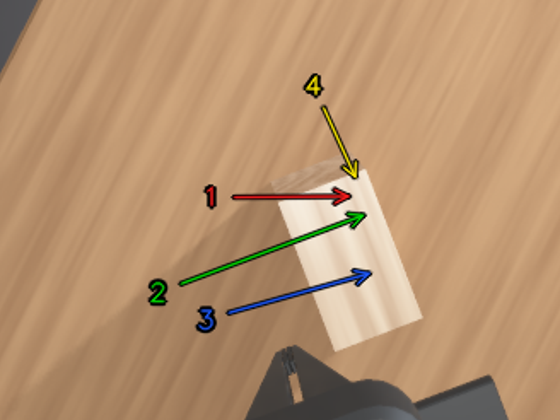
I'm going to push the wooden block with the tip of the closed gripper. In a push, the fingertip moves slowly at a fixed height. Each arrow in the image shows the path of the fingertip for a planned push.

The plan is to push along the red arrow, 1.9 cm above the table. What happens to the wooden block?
It slides, and turns clockwise by about 50° (seen from above).
